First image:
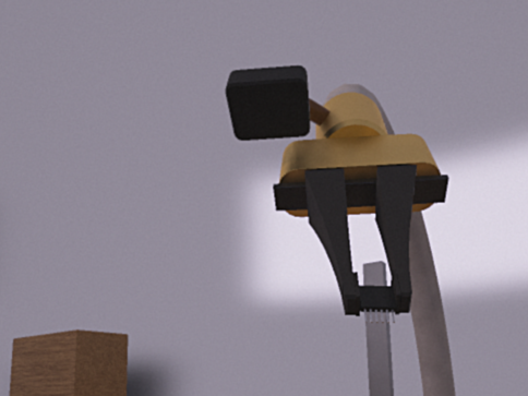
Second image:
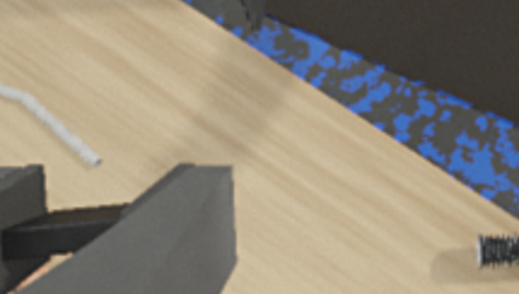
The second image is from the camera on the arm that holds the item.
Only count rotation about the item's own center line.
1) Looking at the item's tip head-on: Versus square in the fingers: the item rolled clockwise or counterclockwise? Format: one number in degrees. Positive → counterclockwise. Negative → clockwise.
-5

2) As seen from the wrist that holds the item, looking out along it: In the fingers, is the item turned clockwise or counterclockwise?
counterclockwise

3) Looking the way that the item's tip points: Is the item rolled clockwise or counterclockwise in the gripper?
counterclockwise
